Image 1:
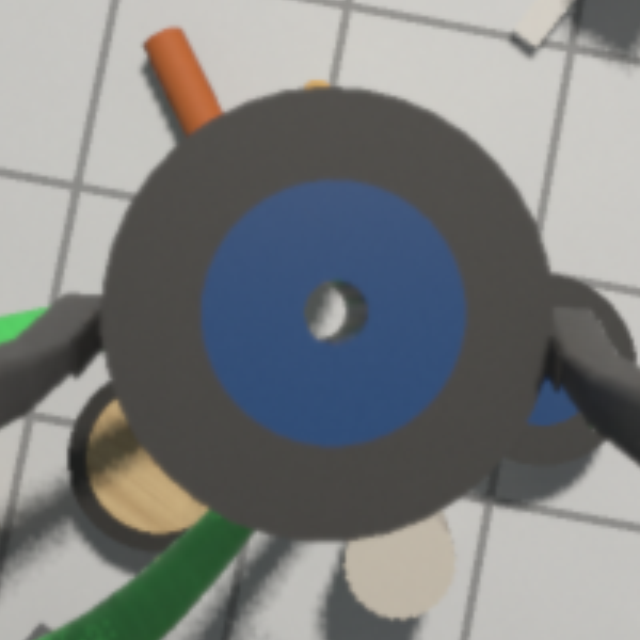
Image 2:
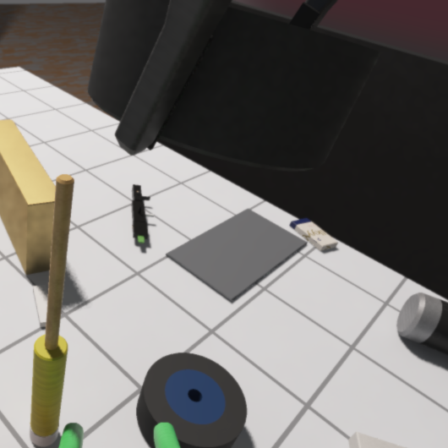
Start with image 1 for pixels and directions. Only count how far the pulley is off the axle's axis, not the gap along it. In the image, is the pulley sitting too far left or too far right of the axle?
Right
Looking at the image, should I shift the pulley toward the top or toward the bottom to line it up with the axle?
Shift it toward the top of the image.
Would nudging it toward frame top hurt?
No
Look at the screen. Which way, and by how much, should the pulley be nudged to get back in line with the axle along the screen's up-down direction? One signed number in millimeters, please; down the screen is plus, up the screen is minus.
-30.5 mm
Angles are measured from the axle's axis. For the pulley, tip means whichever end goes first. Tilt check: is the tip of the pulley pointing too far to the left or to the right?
left
